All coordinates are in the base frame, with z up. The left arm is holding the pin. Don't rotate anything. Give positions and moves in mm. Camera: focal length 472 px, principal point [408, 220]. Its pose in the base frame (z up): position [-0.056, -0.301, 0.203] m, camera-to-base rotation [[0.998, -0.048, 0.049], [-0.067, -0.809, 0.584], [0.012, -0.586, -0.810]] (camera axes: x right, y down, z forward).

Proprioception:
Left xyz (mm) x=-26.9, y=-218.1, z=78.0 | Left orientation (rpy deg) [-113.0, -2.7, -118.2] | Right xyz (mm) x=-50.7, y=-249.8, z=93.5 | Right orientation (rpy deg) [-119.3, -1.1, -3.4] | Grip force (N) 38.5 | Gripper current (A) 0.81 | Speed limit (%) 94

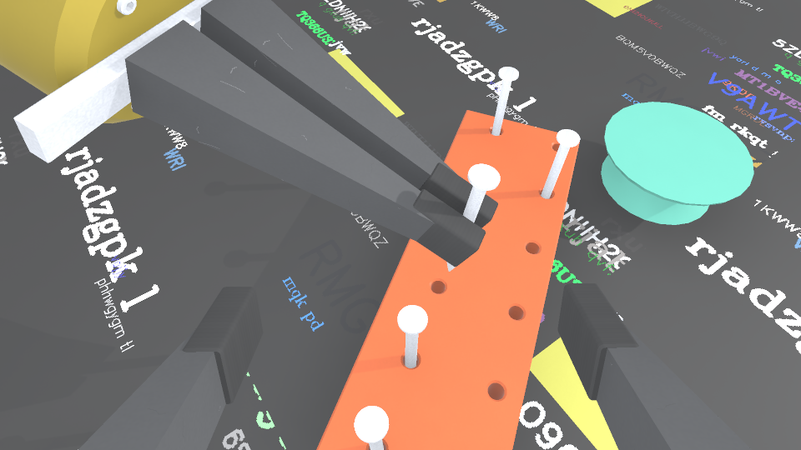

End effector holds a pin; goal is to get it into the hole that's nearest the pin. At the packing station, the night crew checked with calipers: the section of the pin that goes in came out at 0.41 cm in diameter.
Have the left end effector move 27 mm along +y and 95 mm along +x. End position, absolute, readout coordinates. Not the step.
x=68.1, y=-191.1, z=78.0
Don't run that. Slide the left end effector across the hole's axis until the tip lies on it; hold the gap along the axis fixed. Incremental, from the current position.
x=-3.0, y=1.5, z=0.0
